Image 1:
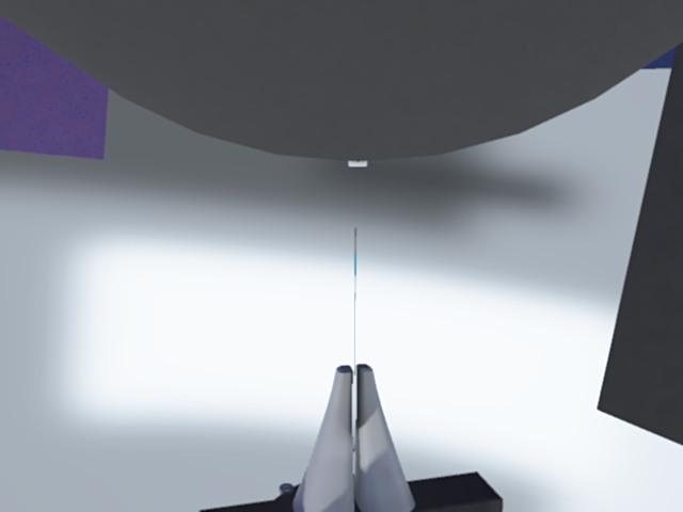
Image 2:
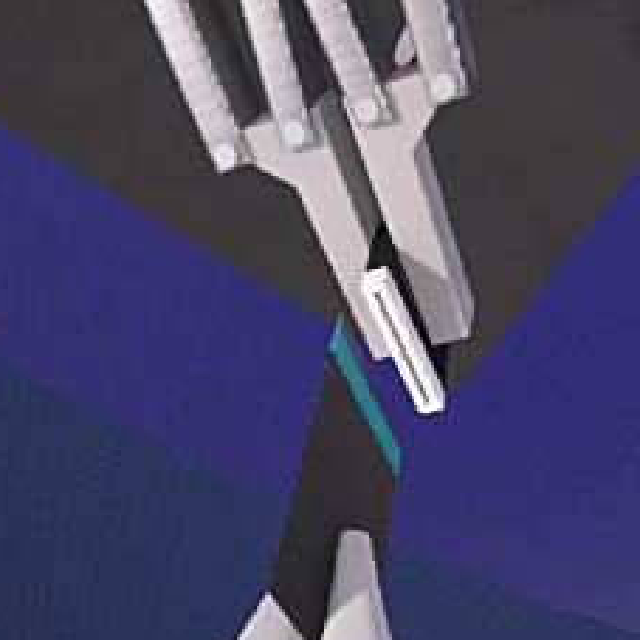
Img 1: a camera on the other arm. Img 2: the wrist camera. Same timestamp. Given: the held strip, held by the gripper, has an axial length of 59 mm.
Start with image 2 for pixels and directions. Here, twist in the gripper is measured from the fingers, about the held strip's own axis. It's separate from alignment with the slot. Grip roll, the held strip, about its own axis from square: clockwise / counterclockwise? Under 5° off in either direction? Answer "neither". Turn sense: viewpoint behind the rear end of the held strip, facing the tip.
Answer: counterclockwise
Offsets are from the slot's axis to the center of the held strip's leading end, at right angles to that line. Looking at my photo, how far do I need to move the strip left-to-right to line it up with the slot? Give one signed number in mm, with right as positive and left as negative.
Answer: +5 mm
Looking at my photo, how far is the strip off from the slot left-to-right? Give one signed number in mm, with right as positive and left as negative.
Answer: -5 mm
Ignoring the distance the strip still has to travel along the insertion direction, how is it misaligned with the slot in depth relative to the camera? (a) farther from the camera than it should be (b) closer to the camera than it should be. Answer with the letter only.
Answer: b
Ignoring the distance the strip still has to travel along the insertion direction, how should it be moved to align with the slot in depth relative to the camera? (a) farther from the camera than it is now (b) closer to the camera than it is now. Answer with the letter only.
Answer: a
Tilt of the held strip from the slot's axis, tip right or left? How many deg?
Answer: right, 1°
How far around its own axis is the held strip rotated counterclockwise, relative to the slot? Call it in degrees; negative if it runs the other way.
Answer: 0
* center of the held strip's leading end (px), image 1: (355, 232)
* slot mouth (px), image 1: (357, 166)
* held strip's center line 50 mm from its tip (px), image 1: (354, 402)
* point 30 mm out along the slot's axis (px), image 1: (357, 268)
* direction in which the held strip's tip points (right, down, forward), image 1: [0.00, -0.99, -0.14]
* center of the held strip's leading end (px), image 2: (372, 379)
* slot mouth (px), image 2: (403, 351)
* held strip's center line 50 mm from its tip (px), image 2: (328, 606)
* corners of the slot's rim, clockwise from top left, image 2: (372, 293), (378, 291), (432, 405), (426, 406)
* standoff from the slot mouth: 18 mm
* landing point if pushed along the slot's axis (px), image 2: (384, 318)
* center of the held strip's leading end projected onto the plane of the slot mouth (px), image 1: (355, 166)
